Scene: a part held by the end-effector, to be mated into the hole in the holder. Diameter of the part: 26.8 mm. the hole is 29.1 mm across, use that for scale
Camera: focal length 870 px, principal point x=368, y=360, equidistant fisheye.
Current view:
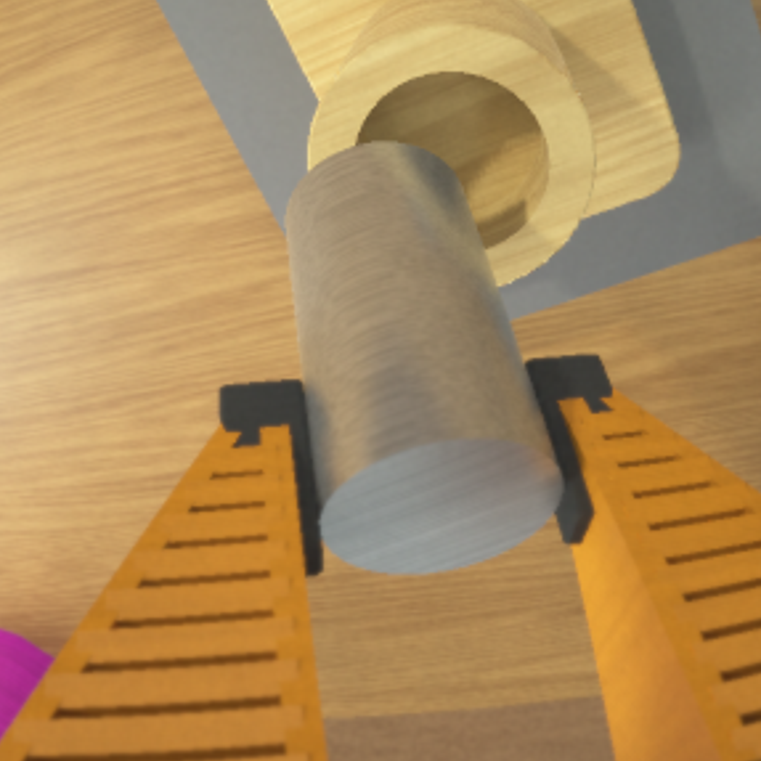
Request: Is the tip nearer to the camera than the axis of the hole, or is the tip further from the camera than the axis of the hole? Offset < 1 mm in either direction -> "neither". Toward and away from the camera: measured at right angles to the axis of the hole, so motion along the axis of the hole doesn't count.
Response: further
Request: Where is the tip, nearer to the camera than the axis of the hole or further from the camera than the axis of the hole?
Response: further
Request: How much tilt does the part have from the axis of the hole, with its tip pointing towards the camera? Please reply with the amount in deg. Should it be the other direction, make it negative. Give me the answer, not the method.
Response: +13
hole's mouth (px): x=451, y=166
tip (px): x=376, y=217
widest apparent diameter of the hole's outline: 196 px
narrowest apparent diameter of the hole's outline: 181 px
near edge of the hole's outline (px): x=467, y=73
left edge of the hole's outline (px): x=354, y=151
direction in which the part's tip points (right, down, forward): [-0.14, -0.73, 0.66]
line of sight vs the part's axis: 39°
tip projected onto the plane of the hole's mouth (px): x=379, y=205
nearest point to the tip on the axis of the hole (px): x=450, y=178
